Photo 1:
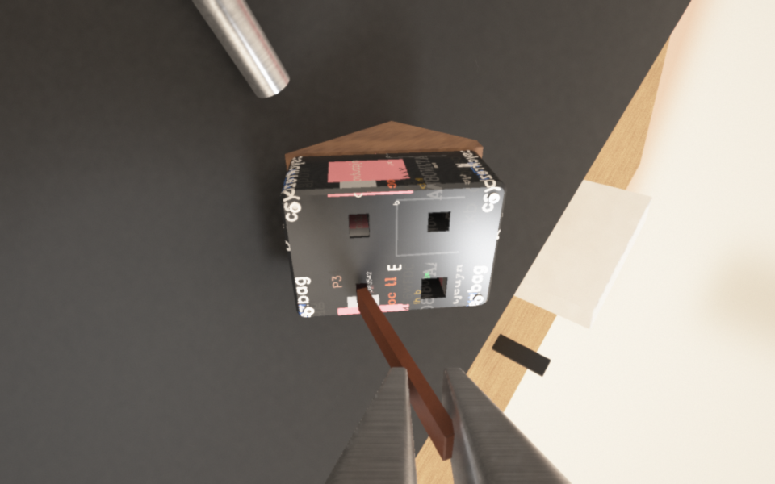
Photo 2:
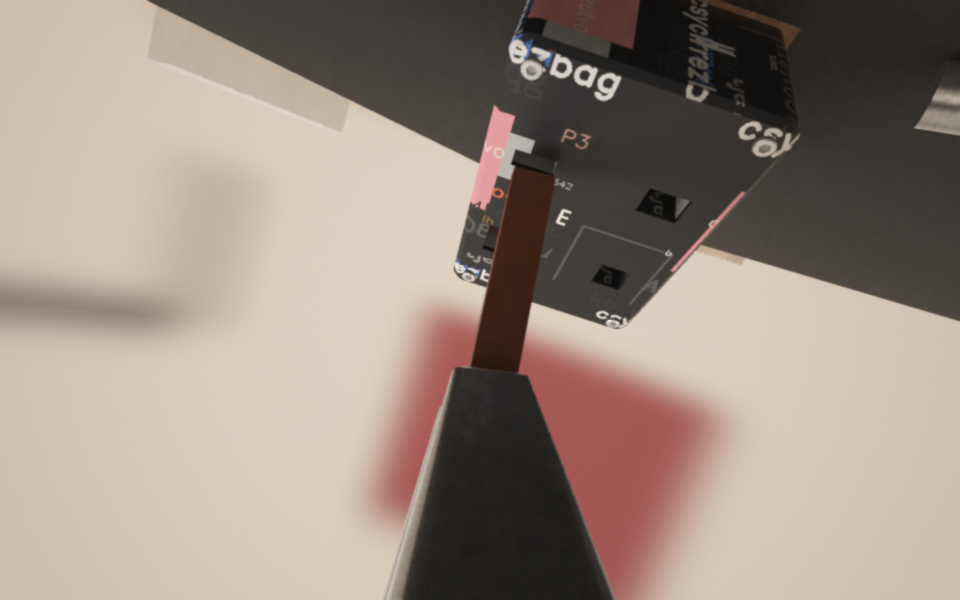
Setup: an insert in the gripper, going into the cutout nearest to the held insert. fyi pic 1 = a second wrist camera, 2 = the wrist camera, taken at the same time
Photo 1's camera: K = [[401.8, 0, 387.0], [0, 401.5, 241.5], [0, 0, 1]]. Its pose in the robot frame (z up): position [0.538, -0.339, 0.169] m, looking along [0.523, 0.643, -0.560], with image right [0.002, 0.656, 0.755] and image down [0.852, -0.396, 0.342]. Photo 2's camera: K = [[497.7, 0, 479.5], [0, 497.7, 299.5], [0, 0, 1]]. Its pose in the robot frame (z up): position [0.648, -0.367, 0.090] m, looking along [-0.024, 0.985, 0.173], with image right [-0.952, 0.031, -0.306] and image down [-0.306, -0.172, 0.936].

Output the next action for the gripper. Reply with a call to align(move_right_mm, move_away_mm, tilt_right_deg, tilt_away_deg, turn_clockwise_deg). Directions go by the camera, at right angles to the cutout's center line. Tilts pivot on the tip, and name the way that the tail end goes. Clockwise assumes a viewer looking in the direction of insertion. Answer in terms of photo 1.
align(0.2, 0.6, -16, 4, 0)

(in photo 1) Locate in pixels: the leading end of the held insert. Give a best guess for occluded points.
[361, 297]

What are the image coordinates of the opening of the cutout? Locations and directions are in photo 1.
[362, 293]

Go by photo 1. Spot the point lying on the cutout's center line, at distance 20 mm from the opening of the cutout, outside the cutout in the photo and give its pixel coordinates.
[364, 327]

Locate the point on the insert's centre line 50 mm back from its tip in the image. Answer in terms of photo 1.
[415, 386]

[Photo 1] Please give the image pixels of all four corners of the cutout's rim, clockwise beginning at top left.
[355, 283], [367, 282], [368, 302], [356, 303]

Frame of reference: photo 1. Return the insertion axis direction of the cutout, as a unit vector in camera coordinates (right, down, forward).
[-0.10, -0.52, 0.85]

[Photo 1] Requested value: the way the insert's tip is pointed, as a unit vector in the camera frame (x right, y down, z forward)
[-0.37, -0.42, 0.83]

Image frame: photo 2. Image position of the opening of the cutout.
[533, 163]

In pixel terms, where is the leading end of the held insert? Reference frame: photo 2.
[533, 174]

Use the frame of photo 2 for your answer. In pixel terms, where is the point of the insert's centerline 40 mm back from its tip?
[498, 344]

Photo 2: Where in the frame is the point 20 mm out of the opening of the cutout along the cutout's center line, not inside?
[516, 226]

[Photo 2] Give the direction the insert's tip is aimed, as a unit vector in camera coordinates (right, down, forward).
[0.21, -0.93, 0.29]

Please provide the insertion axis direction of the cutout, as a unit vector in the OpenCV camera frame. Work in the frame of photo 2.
[0.24, -0.80, 0.55]

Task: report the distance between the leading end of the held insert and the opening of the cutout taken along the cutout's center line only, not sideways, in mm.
4 mm

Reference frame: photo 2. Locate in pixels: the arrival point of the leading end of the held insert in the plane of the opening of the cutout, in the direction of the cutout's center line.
[536, 163]

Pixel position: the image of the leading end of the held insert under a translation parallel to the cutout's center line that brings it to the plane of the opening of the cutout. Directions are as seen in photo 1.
[361, 291]
